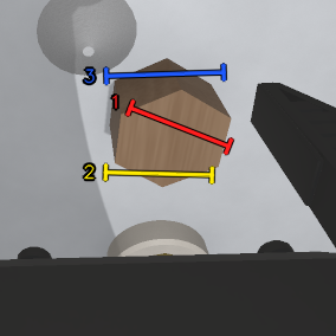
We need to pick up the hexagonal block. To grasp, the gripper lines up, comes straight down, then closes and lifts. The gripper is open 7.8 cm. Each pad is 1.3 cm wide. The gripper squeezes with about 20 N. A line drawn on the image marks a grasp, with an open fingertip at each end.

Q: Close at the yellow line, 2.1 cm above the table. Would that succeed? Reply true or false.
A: false
